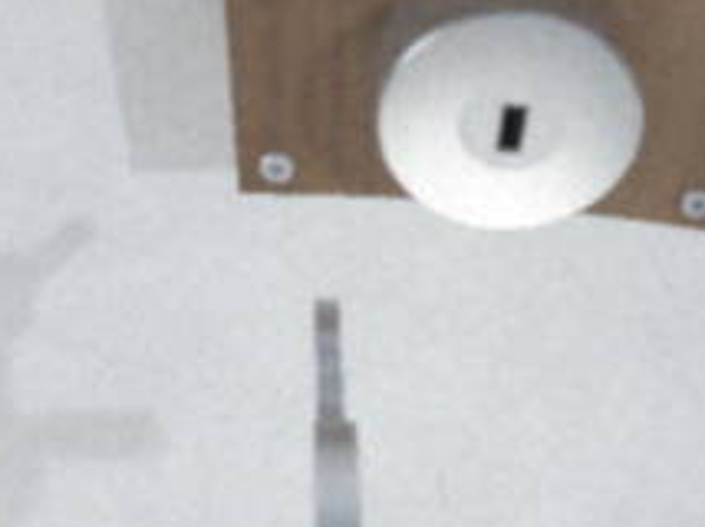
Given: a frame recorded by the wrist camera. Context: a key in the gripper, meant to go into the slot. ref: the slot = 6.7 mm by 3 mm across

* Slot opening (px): (512, 129)
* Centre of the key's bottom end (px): (325, 304)
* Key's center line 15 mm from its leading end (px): (329, 408)
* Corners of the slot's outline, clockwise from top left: (502, 103), (529, 106), (520, 153), (494, 151)
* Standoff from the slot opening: 15.3 mm
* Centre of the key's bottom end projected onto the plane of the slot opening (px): (328, 220)
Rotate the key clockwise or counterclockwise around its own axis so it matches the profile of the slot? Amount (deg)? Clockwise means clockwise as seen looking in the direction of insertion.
0 degrees
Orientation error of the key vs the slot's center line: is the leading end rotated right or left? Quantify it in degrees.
3 degrees left
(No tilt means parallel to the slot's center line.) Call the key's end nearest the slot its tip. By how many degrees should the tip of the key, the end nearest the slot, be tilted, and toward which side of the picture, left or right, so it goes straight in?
3° to the right
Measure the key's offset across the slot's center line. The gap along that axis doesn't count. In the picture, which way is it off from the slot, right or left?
left
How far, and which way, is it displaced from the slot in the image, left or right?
22.3 mm left
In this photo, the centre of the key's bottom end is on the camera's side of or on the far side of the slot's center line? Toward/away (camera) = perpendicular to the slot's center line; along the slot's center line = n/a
Far side
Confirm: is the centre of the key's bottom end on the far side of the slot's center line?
Yes
